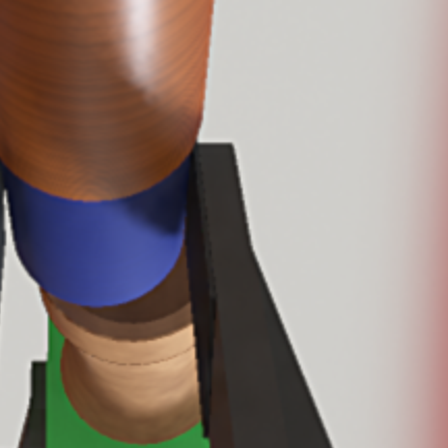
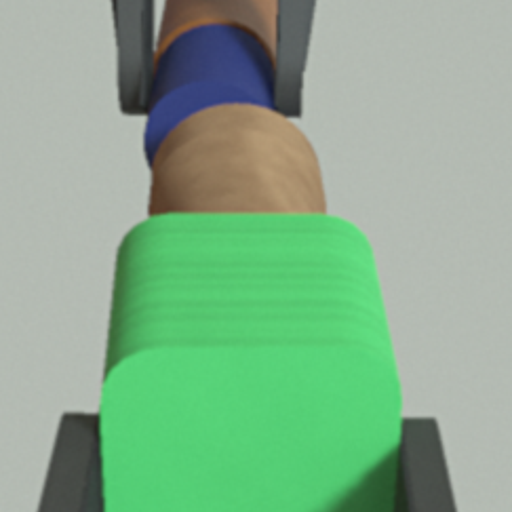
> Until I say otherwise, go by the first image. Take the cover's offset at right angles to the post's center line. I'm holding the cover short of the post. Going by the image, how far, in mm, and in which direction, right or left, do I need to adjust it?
5 mm, left

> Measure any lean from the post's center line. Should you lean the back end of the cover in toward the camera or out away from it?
toward

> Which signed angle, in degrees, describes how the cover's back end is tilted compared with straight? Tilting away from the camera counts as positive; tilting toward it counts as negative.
+3°

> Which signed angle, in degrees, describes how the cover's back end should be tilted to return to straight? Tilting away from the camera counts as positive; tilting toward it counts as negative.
-3°

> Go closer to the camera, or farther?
Closer.

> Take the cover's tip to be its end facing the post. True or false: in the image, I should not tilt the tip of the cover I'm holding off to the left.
True
